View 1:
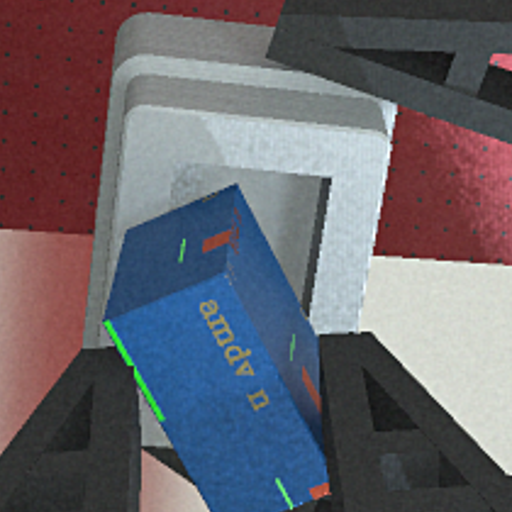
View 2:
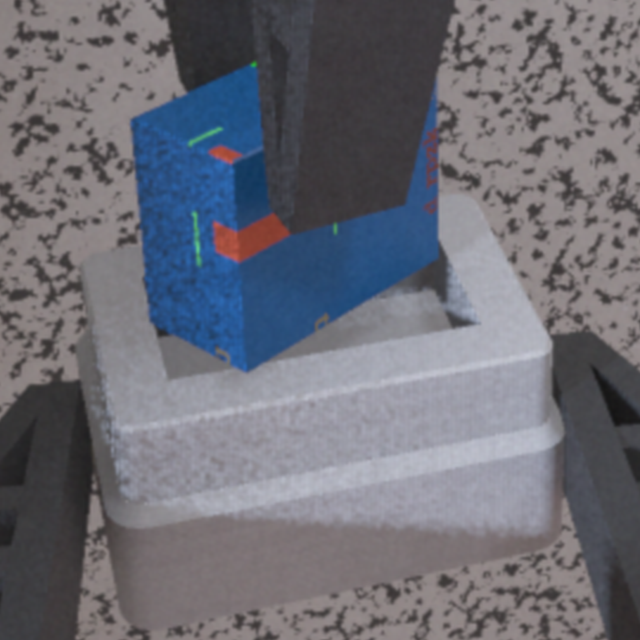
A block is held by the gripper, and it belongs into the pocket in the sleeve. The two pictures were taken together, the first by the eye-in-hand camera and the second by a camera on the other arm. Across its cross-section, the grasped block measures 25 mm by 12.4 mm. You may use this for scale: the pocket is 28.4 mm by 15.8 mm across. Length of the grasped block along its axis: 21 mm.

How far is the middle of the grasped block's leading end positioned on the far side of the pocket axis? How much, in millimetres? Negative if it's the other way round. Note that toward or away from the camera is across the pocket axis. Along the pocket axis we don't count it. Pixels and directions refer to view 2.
-0.2
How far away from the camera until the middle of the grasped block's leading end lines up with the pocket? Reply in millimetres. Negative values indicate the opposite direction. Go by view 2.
0.2
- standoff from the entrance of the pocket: 1.2 mm
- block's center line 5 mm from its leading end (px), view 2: (295, 243)
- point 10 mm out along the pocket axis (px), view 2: (303, 209)
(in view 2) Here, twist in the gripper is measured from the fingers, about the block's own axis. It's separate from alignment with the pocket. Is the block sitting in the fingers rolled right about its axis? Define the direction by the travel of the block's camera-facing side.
yes
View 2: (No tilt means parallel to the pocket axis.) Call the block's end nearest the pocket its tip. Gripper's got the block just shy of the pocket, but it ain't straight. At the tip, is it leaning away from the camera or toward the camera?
Toward
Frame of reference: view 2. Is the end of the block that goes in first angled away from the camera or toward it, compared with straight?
toward
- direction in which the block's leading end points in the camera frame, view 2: [0.02, 0.88, 0.47]
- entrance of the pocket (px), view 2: (308, 299)
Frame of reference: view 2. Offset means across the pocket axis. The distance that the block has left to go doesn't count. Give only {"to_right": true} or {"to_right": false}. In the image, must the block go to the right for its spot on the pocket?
{"to_right": true}
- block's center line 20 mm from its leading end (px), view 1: (224, 405)
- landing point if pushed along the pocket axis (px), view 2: (298, 301)
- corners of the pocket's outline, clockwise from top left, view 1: (175, 160), (332, 177), (292, 417), (143, 403)
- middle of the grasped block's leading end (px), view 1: (235, 307)
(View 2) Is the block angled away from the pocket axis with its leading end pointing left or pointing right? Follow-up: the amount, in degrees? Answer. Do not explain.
0°
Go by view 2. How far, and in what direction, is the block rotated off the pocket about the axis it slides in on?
33 degrees counterclockwise
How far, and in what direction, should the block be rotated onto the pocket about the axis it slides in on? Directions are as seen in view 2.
33 degrees clockwise
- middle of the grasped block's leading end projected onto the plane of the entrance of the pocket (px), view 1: (235, 301)
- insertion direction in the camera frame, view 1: [-0.07, -0.42, 0.90]
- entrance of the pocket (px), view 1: (235, 293)
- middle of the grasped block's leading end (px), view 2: (298, 291)
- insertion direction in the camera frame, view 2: [0.02, 0.84, 0.54]
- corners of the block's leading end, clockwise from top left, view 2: (149, 324), (342, 217), (438, 259), (246, 375)
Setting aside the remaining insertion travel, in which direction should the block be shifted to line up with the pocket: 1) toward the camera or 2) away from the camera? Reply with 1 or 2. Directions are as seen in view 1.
1
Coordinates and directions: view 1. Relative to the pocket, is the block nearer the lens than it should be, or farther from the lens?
Farther
